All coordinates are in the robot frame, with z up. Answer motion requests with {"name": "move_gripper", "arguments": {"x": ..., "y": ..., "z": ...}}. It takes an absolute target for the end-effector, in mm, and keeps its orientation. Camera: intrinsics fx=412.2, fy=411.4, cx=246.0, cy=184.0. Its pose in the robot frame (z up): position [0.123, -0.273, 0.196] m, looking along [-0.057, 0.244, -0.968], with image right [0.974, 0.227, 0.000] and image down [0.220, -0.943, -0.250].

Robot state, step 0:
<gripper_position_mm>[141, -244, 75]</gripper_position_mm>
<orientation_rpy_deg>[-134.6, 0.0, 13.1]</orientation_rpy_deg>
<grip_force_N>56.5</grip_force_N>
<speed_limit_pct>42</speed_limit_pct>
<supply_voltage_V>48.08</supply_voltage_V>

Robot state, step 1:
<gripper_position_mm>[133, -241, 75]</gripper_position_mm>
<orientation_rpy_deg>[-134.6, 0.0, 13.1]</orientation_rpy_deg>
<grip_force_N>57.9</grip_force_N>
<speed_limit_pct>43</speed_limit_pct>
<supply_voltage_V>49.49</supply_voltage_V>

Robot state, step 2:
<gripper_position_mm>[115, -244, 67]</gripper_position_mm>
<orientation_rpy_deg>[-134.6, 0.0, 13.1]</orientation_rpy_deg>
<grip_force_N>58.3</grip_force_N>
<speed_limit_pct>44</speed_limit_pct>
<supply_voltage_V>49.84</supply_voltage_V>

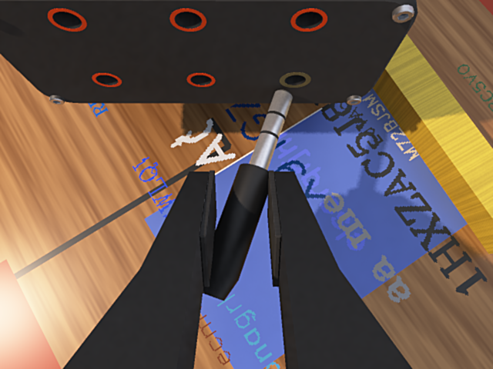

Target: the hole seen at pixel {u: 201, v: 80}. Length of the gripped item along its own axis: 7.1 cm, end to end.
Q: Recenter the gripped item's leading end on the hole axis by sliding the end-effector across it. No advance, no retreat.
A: {"name": "move_gripper", "arguments": {"x": 88, "y": -250, "z": 73}}
